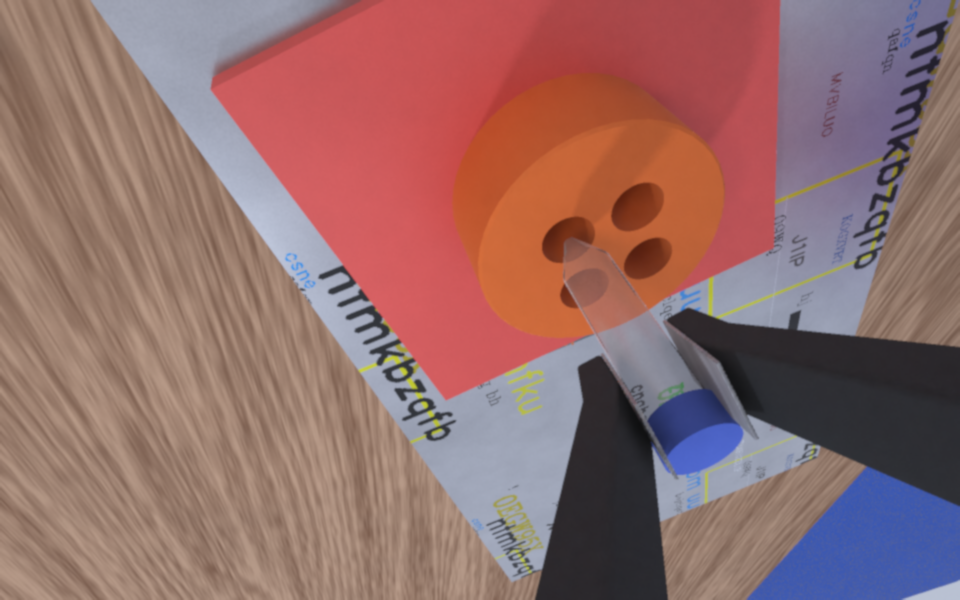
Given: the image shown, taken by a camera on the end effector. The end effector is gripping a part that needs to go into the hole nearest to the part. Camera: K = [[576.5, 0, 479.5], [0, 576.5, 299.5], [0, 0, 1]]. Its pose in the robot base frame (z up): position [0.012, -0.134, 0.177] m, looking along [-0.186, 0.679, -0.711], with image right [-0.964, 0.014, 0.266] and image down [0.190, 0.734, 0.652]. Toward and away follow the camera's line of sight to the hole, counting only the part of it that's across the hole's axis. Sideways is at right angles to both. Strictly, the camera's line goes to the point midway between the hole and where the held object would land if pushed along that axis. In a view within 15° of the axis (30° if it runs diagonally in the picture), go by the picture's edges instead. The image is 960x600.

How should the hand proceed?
It's lined up and straight, so slide it straight in.
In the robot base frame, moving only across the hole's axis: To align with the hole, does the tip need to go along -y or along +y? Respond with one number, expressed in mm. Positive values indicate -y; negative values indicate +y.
0
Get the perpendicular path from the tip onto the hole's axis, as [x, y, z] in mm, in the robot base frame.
[0.0, 0.0, 0.0]
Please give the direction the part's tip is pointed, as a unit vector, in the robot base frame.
[0.00, 0.00, -1.00]
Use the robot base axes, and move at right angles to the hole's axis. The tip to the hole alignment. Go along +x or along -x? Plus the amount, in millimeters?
0 mm
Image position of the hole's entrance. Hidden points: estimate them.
[568, 240]
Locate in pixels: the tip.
[570, 242]
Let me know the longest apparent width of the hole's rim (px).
58 px
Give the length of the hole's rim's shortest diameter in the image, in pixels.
41 px
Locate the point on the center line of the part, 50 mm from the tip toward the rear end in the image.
[645, 359]
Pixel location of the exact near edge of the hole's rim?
[557, 222]
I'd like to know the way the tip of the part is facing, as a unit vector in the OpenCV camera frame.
[-0.26, -0.65, 0.71]
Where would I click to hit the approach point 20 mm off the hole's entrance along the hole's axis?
[594, 280]
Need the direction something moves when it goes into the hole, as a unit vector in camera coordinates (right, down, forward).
[-0.27, -0.65, 0.71]
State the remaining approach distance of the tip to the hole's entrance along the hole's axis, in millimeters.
1 mm
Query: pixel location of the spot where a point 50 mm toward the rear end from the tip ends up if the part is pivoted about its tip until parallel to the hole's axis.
[645, 359]
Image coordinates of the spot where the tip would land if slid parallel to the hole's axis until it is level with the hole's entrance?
[568, 240]
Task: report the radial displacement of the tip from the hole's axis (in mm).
0 mm
